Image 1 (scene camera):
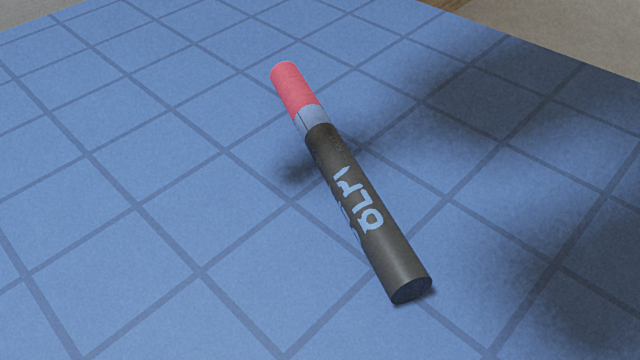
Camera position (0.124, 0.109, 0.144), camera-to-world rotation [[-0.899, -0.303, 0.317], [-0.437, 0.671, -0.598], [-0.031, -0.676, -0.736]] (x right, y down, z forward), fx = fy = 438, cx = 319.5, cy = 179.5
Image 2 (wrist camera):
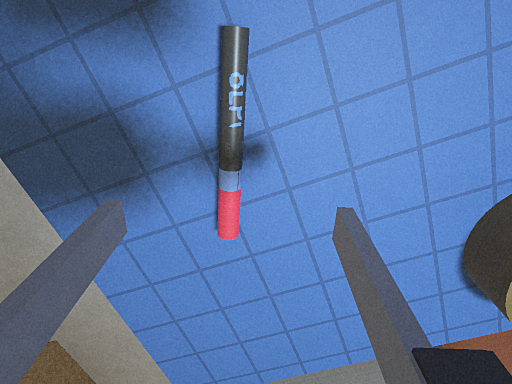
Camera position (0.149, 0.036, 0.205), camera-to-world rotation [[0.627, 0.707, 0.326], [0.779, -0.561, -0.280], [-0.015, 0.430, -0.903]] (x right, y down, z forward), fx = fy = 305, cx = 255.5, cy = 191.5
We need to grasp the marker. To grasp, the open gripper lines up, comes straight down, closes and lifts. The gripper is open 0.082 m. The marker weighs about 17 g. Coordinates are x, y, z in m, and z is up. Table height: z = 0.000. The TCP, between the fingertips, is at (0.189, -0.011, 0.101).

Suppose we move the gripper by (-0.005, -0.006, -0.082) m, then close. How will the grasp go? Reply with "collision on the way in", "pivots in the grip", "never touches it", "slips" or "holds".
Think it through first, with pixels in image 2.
Open fingertips: (164, 151) and (293, 155)
Their height above the table: 0.020 m
Way in: clear.
Between the pads: nothing. They close 0.003 m short of it.
Answer: never touches it
